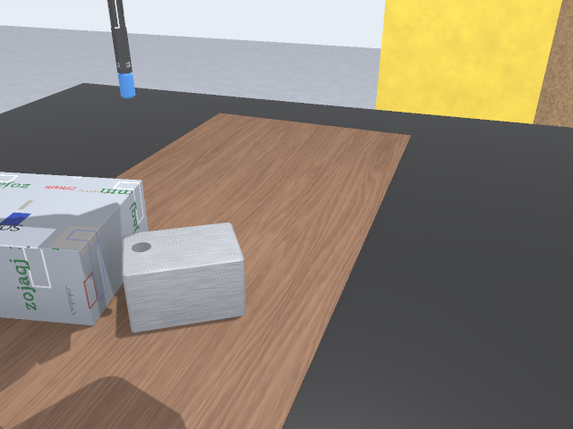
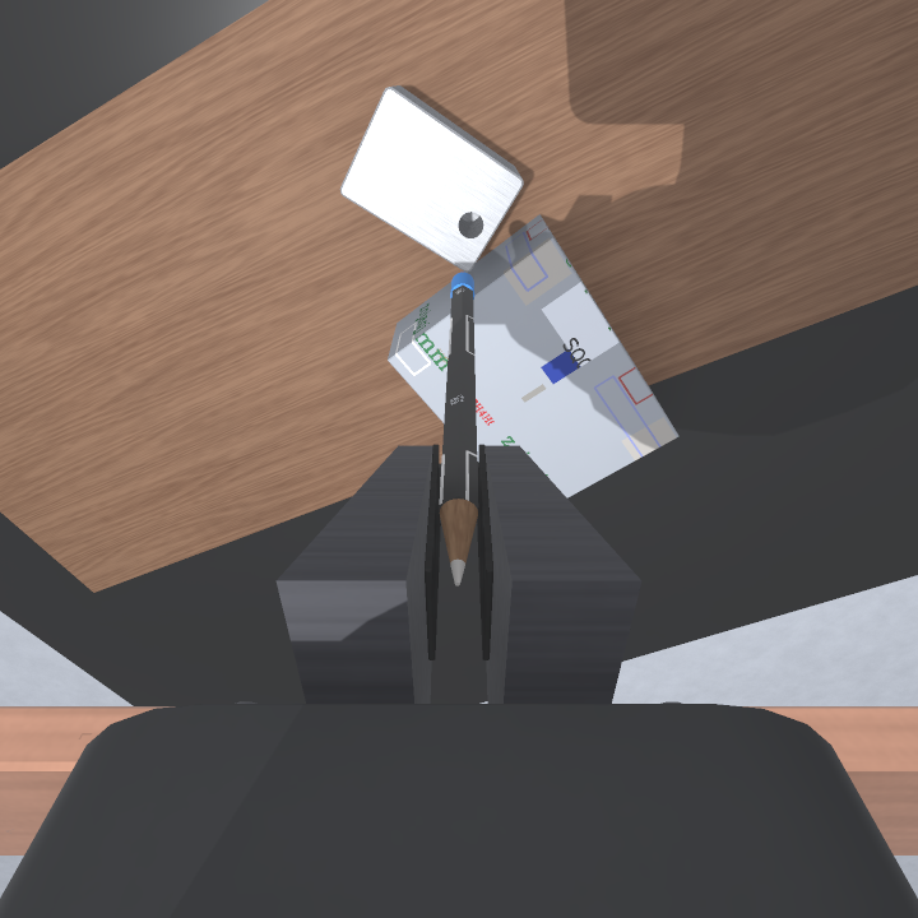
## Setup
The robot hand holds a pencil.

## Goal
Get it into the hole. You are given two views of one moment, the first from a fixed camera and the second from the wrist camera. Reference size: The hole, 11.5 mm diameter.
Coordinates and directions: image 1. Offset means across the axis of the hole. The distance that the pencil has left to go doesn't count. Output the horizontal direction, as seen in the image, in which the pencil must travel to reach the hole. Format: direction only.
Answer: left
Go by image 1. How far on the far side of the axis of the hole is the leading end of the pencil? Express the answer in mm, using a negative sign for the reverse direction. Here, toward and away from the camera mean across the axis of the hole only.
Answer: 1
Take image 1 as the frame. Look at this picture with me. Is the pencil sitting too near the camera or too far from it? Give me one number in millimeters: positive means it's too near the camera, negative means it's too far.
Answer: -1 mm
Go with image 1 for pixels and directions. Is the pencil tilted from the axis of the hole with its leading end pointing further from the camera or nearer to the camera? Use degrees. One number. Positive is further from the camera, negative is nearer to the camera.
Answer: -2
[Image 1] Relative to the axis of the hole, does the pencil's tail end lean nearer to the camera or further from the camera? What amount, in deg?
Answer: 2° further
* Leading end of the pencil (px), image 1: [128, 97]
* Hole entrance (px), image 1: [141, 247]
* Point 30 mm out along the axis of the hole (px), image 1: [135, 202]
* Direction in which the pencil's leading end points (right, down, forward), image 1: [0.01, 0.90, 0.44]
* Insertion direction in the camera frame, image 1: [-0.01, 0.88, 0.47]
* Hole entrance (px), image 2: [470, 225]
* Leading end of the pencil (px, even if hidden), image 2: [462, 282]
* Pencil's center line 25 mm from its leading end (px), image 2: [462, 312]
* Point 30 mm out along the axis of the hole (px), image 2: [472, 241]
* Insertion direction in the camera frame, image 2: [0.00, -0.56, 0.83]
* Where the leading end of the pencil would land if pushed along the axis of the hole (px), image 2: [462, 222]
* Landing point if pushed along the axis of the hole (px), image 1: [148, 245]
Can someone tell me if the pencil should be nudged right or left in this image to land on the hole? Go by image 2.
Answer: It should be nudged right.
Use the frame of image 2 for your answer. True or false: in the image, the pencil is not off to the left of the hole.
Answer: False
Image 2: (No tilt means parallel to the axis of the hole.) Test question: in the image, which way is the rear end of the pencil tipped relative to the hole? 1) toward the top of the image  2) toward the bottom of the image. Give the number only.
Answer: 2
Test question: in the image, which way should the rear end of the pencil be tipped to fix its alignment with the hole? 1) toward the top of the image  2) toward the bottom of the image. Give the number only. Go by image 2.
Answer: 1
